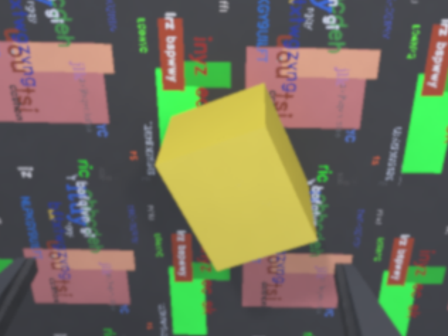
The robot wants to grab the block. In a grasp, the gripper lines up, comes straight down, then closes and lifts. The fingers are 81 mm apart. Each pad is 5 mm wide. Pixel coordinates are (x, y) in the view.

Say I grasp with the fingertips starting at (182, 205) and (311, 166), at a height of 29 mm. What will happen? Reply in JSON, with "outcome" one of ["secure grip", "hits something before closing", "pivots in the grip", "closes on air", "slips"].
{"outcome": "secure grip"}
